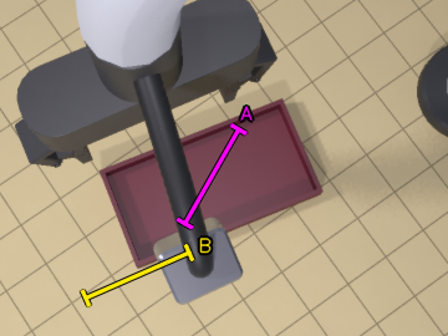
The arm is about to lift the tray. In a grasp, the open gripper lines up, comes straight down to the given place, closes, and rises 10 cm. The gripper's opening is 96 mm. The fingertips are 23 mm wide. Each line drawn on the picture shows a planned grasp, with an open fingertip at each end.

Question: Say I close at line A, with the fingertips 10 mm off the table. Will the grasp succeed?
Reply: No.
